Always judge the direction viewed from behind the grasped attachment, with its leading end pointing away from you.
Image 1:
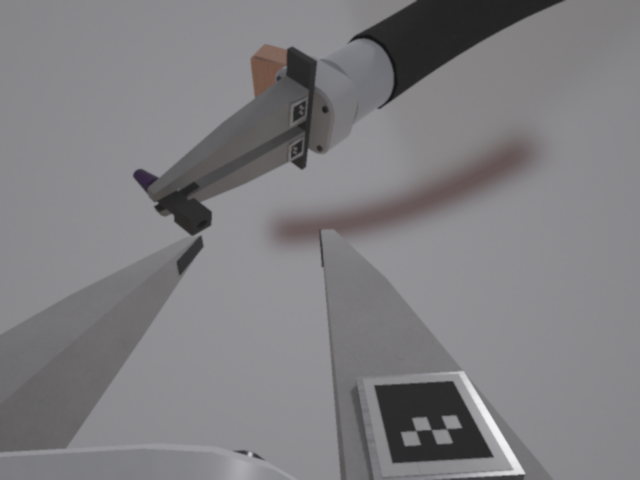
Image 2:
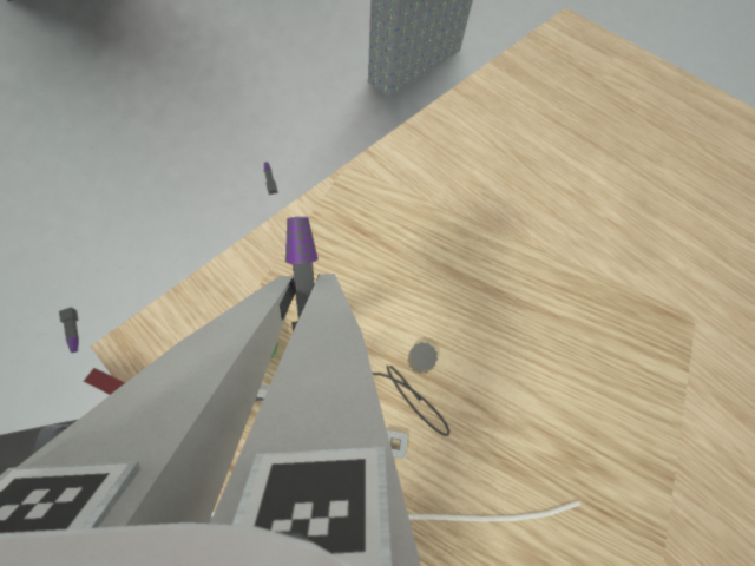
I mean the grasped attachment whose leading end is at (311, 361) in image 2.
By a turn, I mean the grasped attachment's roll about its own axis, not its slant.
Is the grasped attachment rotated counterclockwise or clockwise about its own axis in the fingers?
counterclockwise
